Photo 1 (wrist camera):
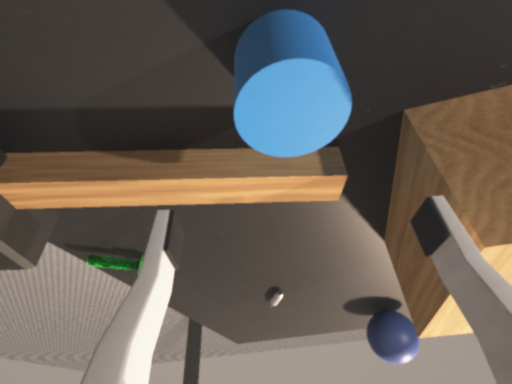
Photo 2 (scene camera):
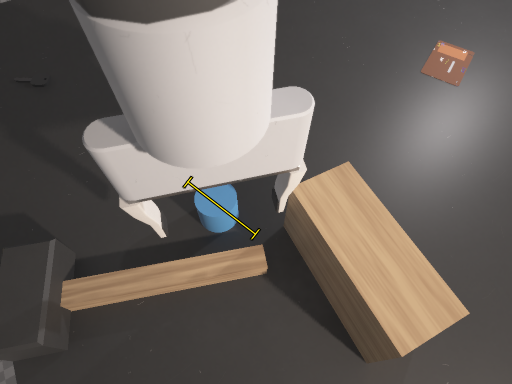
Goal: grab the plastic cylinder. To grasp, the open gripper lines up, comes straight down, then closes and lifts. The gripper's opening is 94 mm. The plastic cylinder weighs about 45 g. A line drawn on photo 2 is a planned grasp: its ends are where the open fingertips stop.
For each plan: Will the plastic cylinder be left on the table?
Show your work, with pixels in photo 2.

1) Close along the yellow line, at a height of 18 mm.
Open fingertips: [187, 182] and [255, 234]
Way in: clear.
The fingers overlap it by 19 mm from their tips.
Width at the pads: 40 mm
Once gripped, the pads press on it head-on.
Weight: about 45 g
Center of mass: [217, 206], 2 mm horizontally from the middle of where it's gripped
The pads can hold that.
Answer: No.
